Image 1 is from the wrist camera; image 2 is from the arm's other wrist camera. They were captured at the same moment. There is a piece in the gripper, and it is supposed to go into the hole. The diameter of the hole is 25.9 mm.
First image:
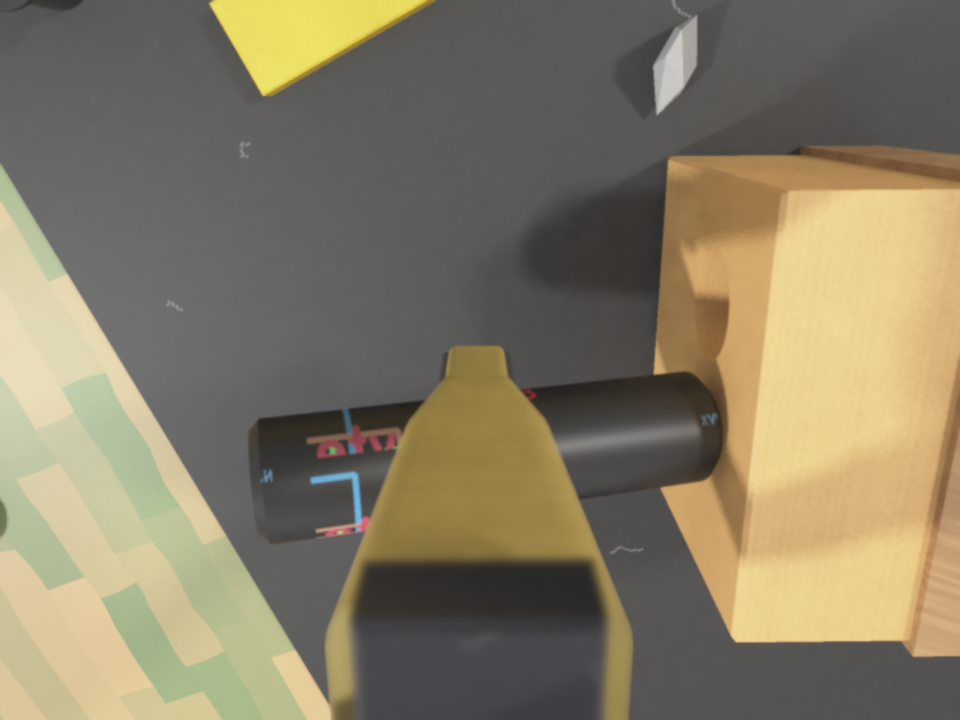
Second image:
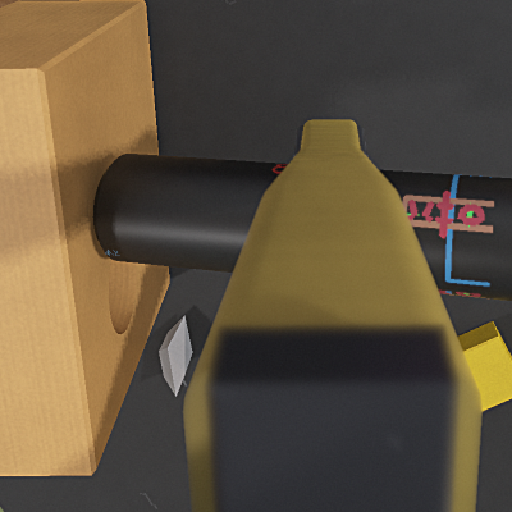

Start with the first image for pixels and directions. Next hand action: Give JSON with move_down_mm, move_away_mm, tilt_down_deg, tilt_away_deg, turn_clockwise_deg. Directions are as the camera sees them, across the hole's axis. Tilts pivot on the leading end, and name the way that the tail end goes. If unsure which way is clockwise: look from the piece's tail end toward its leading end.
{"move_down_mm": -27.6, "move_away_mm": 1.1, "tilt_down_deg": -5, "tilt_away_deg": 13, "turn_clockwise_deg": 0}
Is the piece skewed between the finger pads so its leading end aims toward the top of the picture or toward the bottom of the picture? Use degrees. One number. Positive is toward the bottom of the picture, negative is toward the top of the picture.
-1
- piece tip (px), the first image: [697, 425]
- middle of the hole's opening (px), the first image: [711, 303]
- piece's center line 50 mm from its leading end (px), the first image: [484, 452]
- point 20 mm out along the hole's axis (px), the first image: [623, 304]
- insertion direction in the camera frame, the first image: [1.00, -0.01, 0.00]
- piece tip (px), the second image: [117, 206]
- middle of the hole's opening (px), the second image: [123, 282]
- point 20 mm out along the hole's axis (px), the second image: [201, 281]
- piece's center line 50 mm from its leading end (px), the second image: [324, 223]
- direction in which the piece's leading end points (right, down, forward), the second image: [-0.97, -0.05, 0.23]
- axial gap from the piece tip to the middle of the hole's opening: 3.6 mm
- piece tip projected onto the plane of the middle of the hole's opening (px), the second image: [101, 206]
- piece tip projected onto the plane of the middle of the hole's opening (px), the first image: [713, 425]
